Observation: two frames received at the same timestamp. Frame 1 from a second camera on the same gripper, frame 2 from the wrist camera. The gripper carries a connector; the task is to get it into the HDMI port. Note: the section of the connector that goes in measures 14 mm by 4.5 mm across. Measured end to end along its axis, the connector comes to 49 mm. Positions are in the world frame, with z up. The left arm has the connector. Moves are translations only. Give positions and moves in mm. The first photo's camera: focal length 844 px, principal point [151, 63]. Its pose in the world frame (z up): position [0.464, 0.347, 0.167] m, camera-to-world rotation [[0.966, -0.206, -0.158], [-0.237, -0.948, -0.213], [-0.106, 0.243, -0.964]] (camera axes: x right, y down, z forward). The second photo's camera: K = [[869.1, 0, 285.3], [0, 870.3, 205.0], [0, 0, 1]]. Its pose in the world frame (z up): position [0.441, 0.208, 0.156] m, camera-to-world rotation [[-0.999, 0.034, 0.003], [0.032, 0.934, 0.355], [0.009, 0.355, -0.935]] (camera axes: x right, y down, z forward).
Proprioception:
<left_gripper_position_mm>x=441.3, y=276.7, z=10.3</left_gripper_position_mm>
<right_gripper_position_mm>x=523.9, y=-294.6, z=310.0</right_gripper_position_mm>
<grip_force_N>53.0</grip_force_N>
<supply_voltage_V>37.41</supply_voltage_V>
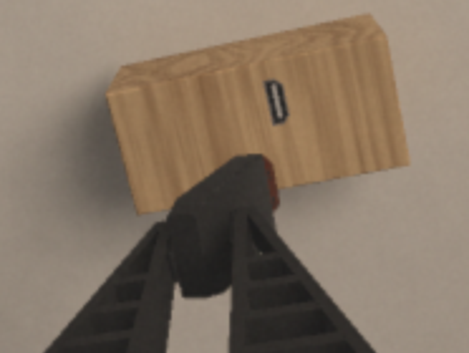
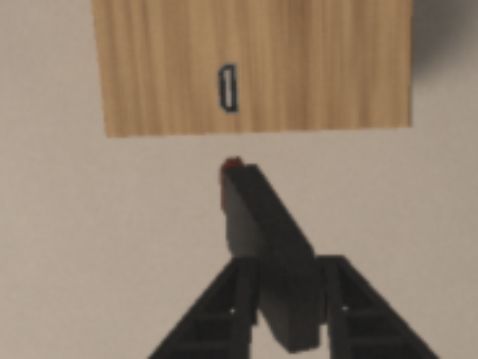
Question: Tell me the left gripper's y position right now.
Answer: 276.7

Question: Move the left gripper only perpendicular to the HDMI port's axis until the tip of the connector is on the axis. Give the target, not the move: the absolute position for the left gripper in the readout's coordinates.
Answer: x=445.6, y=273.0, z=10.3
